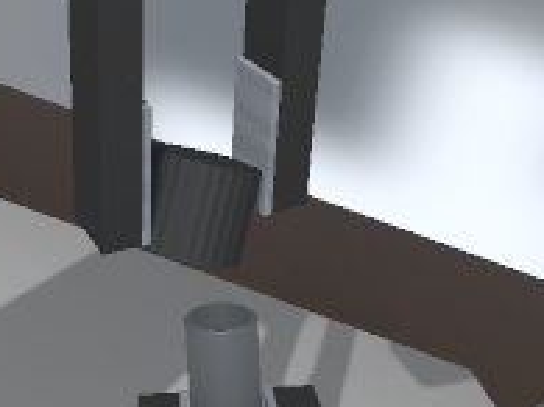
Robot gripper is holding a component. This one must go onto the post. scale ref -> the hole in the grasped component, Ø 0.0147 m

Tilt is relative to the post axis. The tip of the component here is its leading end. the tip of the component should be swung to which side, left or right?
right
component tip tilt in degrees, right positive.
-17
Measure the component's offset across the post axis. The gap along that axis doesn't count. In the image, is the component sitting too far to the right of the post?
No
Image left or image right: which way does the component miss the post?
Image left
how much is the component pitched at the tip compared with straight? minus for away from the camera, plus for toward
+6°
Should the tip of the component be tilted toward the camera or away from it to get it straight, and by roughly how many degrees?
Away from the camera, 6°
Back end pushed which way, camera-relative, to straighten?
Toward the camera.
